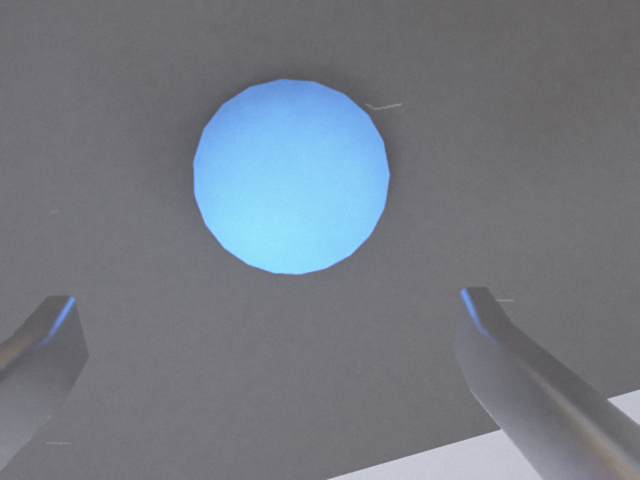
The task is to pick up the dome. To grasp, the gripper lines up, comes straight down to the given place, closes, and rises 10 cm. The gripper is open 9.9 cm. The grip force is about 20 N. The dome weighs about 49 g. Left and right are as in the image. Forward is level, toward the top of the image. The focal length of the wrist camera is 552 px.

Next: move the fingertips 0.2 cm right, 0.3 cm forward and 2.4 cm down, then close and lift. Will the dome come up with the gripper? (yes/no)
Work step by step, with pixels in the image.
Open fingertips: (114, 271) and (443, 265)
Their height above the table: 3.9 cm
Way in: clear.
Between the pads: nothing. They close 0.6 cm short of it.
Answer: no

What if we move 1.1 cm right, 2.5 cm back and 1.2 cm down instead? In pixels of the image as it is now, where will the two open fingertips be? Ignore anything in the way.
(148, 370) and (472, 363)

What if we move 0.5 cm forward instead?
(78, 313) and (458, 306)

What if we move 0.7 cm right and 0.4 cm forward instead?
(104, 314) and (483, 306)

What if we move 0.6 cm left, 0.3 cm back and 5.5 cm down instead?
(122, 240) and (402, 236)
